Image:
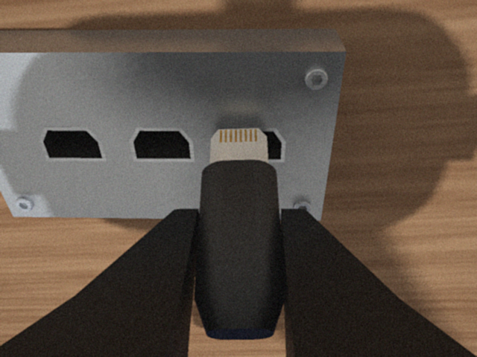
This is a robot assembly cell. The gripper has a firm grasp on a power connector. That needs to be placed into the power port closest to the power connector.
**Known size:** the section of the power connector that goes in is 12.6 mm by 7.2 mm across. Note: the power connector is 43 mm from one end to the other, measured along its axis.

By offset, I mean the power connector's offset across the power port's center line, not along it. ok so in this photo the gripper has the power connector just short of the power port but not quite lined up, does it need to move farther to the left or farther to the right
farther to the right
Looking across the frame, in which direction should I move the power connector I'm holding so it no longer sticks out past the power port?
To the right.
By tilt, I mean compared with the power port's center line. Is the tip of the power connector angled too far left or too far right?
Too far left
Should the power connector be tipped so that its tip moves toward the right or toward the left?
Its tip should move toward the right.
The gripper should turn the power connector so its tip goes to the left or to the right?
So the tip goes to the right.
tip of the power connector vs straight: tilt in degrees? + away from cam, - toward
-17°
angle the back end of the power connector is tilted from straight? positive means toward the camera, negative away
-17°
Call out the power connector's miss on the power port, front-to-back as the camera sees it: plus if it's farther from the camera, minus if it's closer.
-3 mm
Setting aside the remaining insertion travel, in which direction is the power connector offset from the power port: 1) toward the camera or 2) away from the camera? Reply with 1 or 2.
1
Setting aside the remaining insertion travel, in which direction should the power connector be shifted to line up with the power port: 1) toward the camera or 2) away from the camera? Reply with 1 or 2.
2
